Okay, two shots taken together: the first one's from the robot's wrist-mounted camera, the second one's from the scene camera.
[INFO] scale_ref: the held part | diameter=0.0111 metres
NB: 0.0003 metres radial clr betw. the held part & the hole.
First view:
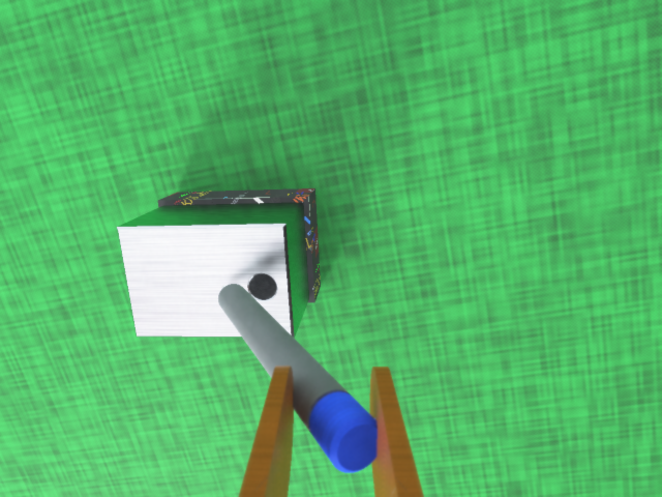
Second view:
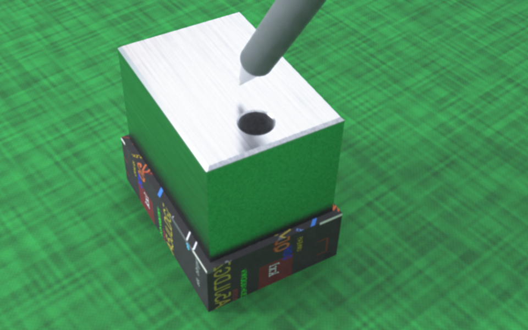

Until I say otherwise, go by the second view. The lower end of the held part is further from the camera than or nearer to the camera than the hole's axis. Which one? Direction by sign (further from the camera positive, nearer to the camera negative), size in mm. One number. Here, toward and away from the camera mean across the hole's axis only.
14.3

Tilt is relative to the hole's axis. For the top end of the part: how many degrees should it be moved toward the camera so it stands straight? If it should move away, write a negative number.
-25°

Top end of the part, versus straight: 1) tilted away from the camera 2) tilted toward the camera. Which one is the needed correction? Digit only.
1

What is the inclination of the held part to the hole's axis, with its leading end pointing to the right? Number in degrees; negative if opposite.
-18
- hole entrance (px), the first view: (262, 287)
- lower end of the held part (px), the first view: (223, 286)
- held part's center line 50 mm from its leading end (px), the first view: (255, 325)
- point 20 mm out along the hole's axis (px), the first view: (249, 307)
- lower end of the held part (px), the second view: (239, 84)
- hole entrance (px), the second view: (256, 122)
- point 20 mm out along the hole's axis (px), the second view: (257, 72)
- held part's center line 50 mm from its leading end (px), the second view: (295, 7)
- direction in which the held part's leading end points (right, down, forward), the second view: [-0.33, 0.33, 0.88]
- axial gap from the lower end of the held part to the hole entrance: 4.2 mm
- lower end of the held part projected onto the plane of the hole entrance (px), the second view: (239, 94)
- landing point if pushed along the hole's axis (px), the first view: (226, 283)

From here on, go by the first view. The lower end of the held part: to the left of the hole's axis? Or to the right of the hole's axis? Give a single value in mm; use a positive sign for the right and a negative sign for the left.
-15.3
